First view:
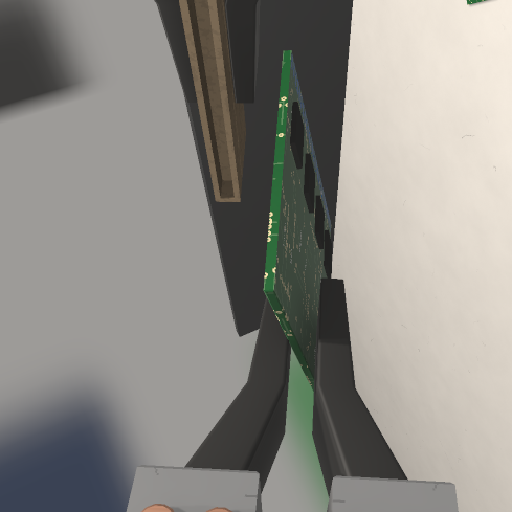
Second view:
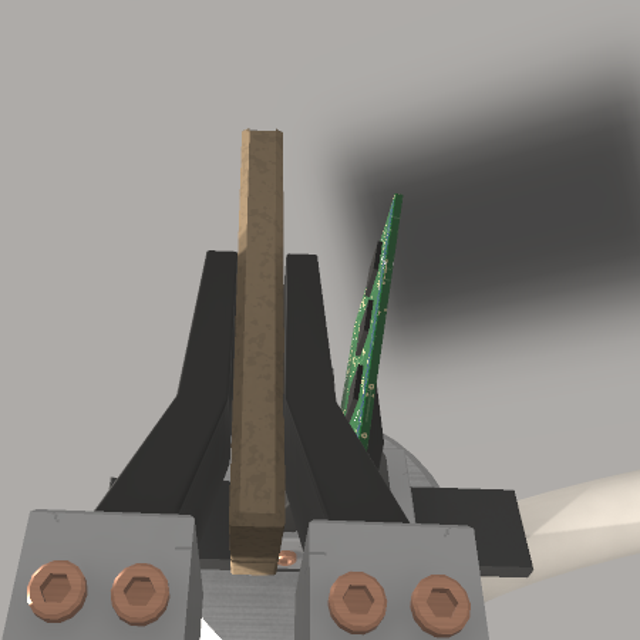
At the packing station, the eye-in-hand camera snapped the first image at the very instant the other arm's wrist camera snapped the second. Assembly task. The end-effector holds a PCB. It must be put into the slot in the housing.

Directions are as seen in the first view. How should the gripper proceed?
Roll the PCB 11° clockwise, as seen from its rear end. Shift the PCB 22 mm left and 10 mm towards the camera. Then slide it straight in.
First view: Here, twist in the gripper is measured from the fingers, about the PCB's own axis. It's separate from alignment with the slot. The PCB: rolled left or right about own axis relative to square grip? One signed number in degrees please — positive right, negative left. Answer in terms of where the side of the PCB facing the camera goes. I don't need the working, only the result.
-11
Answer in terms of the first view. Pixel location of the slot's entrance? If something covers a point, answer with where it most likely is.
(214, 112)
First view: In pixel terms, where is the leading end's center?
(311, 153)
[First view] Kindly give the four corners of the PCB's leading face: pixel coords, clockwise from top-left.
(284, 54), (292, 53), (330, 221), (325, 222)
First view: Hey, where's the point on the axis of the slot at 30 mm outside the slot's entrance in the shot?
(200, 228)
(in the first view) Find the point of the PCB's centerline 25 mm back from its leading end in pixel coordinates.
(307, 243)
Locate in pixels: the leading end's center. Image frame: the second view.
(381, 319)
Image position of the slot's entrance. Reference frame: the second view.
(256, 376)
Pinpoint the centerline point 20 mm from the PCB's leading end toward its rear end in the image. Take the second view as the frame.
(362, 370)
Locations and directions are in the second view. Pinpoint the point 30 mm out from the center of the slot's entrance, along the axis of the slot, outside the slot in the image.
(254, 444)
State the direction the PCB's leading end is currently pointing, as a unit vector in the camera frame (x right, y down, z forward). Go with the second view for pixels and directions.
[0.05, -0.53, -0.85]
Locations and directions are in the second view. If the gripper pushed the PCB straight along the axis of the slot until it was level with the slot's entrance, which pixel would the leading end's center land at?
(381, 318)
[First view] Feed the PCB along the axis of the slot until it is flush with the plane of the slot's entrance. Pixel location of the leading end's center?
(311, 152)
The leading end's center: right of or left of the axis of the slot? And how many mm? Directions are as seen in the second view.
19 mm right
